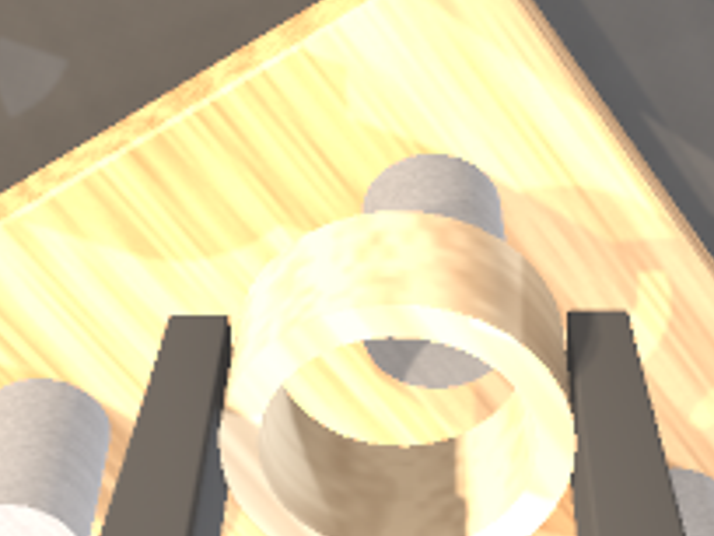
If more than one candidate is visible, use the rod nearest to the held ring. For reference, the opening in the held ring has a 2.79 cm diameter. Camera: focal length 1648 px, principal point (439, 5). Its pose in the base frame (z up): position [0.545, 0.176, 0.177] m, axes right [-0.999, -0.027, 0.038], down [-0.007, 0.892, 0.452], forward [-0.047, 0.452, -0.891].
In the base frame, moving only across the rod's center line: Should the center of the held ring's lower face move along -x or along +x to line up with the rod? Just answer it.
-x
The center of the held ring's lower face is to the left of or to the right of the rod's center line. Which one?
left
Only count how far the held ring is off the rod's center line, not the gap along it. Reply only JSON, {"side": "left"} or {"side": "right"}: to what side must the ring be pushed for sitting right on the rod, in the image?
{"side": "right"}
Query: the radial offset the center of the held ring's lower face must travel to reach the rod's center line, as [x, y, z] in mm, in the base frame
[-4.3, -0.1, 0.0]
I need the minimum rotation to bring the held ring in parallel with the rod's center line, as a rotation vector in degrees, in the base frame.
[0, -2, 0]
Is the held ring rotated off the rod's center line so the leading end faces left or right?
right
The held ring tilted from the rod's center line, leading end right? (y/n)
yes
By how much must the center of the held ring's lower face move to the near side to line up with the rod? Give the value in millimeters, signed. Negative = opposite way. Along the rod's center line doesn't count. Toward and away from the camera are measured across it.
-0.2
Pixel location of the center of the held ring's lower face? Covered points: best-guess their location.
(400, 346)
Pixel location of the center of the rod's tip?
(438, 327)
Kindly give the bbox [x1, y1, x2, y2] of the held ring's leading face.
[236, 210, 562, 471]
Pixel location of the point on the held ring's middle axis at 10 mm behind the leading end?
(398, 408)
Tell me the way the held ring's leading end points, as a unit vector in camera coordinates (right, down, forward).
[0.00, -0.45, 0.89]
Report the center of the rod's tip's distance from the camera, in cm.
18.5 cm
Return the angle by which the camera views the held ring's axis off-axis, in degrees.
38
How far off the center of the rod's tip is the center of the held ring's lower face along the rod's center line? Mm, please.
3.2 mm
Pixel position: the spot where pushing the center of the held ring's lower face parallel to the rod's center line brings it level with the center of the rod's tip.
(399, 328)
